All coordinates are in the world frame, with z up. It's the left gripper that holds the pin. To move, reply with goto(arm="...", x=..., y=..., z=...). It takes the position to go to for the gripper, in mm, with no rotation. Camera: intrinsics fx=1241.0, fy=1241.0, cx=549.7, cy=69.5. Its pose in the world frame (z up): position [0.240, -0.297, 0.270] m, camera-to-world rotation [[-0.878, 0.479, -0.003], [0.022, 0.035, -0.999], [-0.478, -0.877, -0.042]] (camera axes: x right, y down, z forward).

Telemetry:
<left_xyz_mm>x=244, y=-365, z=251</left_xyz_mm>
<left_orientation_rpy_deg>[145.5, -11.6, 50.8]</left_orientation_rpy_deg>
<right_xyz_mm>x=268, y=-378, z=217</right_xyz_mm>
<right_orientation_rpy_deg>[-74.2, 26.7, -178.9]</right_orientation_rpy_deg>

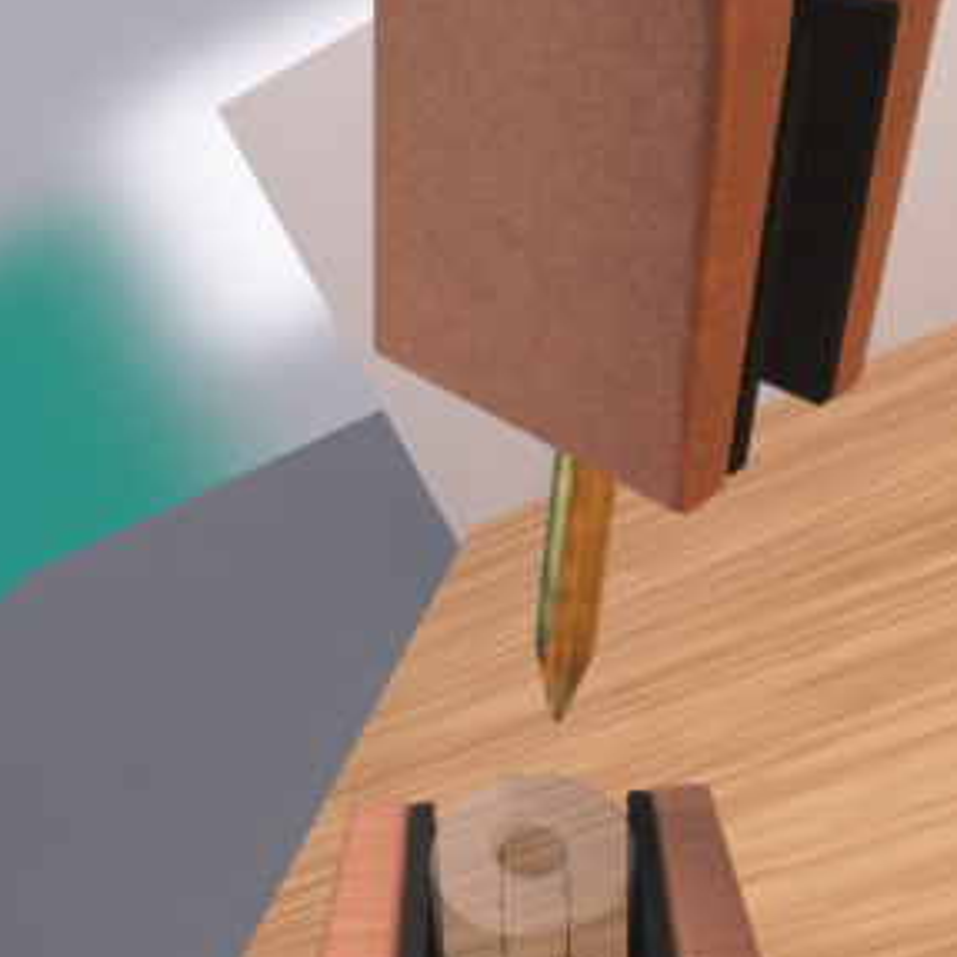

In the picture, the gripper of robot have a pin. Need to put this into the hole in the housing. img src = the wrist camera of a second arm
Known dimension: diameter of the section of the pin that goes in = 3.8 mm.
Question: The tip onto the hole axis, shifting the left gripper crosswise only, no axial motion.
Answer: goto(arm="left", x=246, y=-363, z=252)
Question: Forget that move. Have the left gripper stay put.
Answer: goto(arm="left", x=244, y=-365, z=251)
